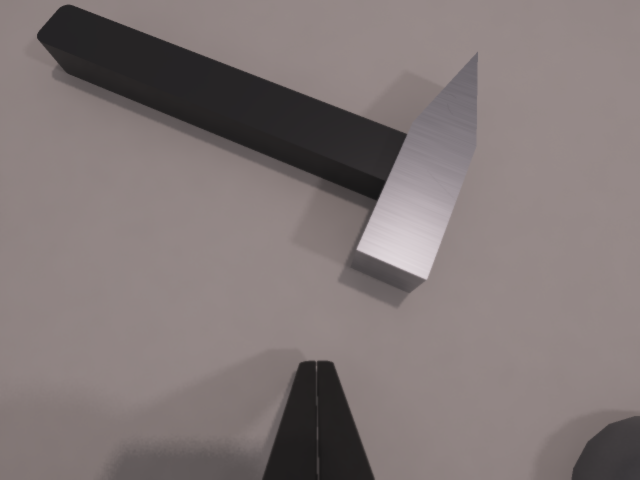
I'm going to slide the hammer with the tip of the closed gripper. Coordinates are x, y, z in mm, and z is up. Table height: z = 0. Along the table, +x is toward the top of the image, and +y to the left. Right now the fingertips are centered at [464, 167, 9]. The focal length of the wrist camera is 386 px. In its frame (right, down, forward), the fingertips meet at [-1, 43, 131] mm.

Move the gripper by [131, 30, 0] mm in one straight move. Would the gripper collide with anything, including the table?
Yes
